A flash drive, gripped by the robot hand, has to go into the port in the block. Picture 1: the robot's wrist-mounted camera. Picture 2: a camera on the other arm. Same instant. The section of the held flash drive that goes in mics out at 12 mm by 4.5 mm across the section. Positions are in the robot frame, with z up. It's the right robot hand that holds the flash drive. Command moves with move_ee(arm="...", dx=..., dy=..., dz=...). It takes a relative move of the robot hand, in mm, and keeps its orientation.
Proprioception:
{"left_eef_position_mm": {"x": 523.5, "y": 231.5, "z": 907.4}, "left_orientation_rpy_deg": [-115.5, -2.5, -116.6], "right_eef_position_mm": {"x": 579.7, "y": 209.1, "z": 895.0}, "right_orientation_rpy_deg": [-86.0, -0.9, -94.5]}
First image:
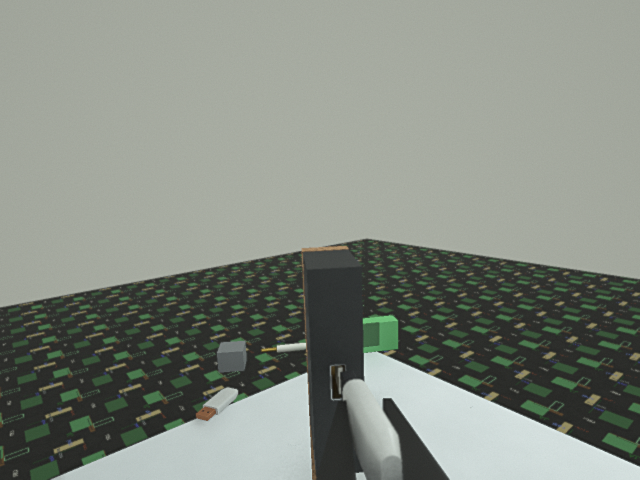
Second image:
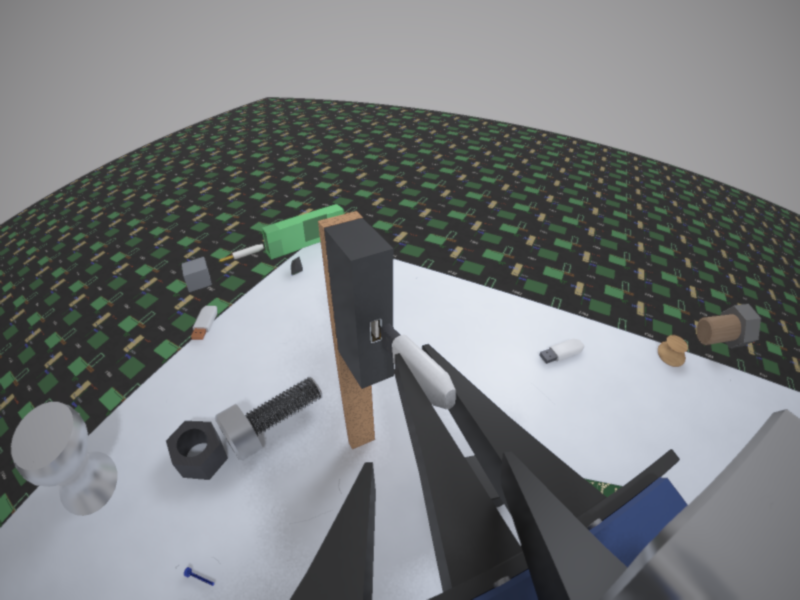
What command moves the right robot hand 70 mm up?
move_ee(arm="right", dx=0.0, dy=0.0, dz=70.0)
